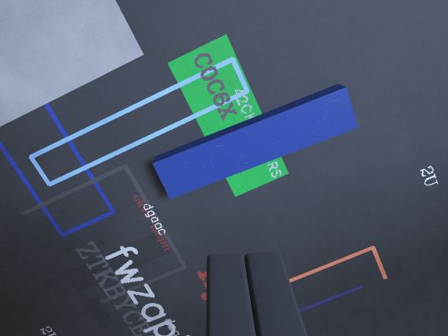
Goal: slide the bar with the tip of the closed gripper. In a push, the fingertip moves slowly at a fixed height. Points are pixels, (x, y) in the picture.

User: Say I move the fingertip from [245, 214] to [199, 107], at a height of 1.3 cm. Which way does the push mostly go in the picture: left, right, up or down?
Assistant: up

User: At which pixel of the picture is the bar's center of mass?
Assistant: [252, 142]

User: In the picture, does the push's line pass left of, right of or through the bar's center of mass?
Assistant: Left of it

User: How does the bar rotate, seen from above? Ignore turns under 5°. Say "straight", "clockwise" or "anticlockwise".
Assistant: clockwise
